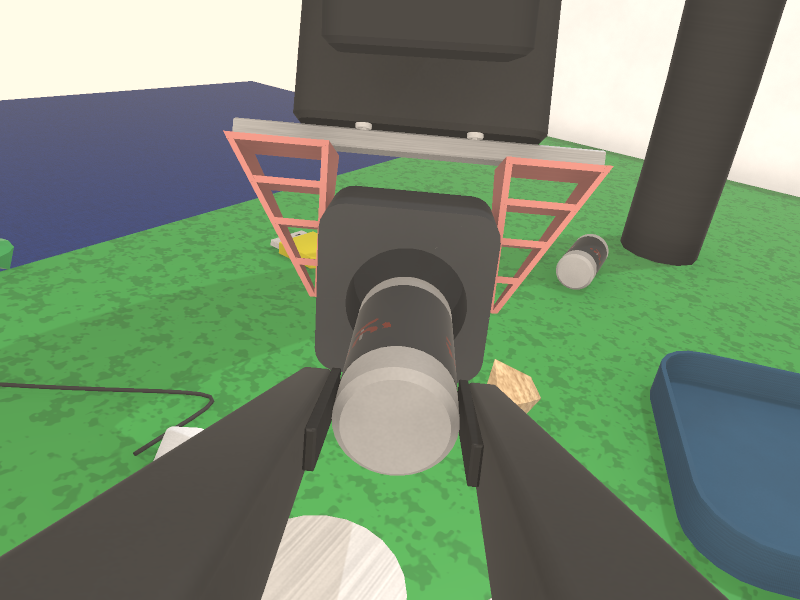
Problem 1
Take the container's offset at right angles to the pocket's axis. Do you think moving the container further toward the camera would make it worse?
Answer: No

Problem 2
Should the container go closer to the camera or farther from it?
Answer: Closer

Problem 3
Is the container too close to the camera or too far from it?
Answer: Too far
